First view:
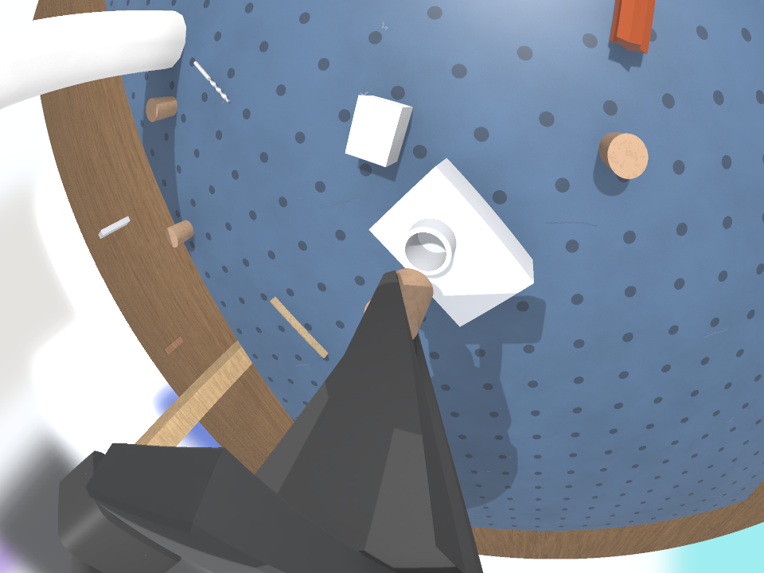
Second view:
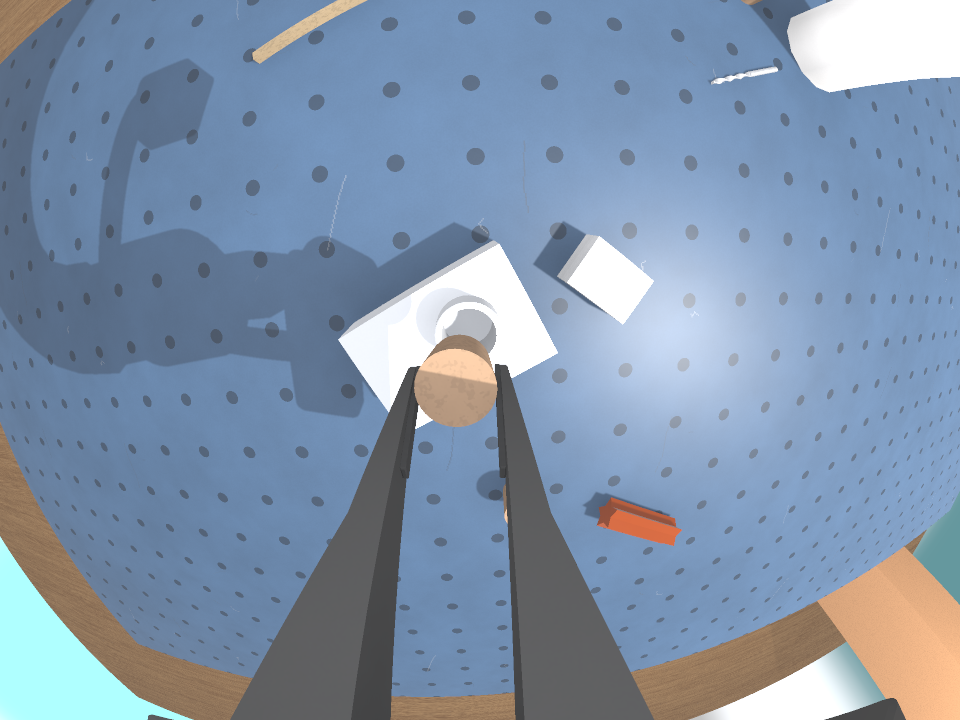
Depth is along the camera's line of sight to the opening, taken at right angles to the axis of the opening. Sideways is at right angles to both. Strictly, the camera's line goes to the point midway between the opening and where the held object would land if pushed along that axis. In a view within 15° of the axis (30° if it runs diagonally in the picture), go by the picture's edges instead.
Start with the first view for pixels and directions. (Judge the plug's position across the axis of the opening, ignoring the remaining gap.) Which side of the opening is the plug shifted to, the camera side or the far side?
The far side, 2.1 mm.

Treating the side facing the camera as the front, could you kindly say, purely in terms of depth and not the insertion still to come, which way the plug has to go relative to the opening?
Toward the front

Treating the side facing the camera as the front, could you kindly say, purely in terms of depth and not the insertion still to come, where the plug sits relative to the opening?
Behind it

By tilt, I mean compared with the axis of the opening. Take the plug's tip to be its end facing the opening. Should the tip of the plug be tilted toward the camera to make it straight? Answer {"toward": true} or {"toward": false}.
{"toward": false}

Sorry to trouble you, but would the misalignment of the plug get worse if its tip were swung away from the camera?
No

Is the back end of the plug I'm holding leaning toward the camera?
No.

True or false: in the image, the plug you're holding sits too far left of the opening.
False

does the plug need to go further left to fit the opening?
yes
